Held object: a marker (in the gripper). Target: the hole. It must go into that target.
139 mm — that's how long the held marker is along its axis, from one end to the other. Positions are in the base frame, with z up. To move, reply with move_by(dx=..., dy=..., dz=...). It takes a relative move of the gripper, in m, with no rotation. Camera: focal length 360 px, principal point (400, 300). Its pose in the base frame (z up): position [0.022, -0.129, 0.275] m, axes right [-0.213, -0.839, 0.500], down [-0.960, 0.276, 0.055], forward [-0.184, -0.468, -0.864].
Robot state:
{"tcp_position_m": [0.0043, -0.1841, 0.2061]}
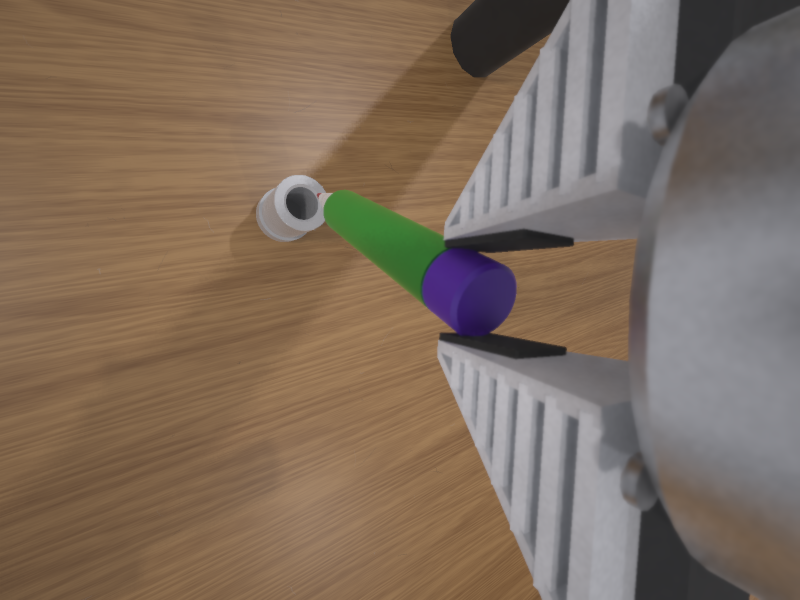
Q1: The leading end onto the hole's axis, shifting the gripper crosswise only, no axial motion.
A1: move_by(dx=0.0011, dy=-0.0004, dz=0.0000)
